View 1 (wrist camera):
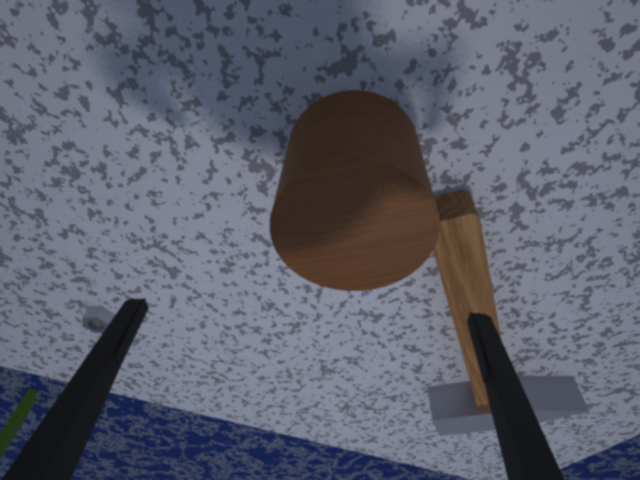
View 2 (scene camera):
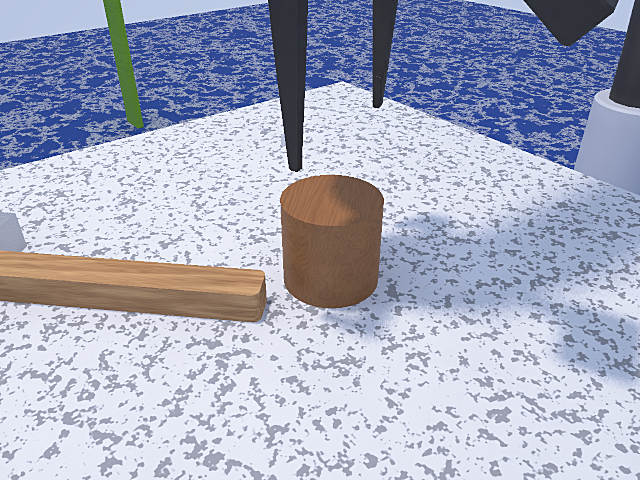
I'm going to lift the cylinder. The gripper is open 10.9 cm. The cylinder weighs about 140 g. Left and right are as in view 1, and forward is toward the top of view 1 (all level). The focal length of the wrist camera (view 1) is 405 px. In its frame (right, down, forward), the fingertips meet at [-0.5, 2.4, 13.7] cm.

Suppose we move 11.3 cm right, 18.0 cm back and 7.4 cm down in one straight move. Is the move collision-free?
Yes
